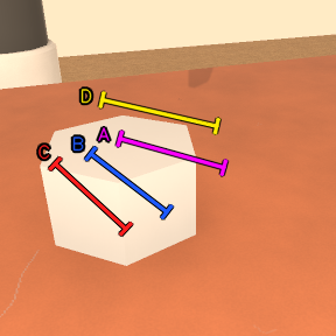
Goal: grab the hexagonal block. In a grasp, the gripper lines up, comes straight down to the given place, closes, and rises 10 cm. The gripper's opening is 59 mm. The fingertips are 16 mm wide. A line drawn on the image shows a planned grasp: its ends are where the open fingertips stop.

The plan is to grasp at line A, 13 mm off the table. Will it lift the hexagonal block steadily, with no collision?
No.
